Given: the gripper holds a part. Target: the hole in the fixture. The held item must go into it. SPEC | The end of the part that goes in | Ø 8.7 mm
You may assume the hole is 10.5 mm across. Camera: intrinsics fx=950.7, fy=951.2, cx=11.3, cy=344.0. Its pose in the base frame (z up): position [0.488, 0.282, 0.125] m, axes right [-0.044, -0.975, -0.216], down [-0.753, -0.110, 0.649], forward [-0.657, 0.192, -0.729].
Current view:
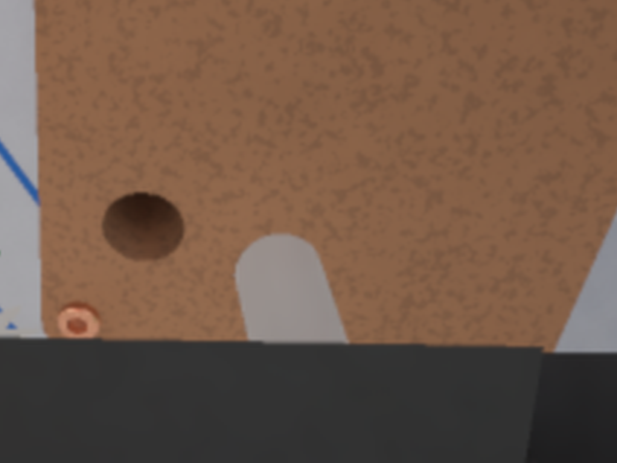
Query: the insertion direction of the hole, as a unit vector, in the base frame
[0.00, 0.00, -1.00]

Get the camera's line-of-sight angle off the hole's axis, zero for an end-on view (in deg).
34

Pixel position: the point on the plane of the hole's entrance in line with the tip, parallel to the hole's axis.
(277,177)

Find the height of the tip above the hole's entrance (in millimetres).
18

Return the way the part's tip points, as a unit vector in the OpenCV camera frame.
[0.06, -0.62, 0.78]

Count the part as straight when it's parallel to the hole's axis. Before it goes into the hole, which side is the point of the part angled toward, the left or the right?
It's angled toward the left.

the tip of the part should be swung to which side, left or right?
right

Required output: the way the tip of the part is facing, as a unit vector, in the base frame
[-0.04, 0.16, -0.99]

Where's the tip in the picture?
(275,265)

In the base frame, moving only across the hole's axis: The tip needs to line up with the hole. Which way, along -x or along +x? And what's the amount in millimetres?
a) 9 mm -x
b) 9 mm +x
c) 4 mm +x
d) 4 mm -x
a

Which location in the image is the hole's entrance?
(143,227)

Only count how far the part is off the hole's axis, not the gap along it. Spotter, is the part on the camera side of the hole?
Yes

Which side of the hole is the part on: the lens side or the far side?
the lens side

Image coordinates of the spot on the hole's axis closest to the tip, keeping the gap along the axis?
(125,314)

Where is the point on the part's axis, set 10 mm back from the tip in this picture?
(291,323)

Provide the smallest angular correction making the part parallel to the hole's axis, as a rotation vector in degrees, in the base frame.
[-9, -3, 0]

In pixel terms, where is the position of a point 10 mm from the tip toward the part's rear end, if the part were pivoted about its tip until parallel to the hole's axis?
(274,325)
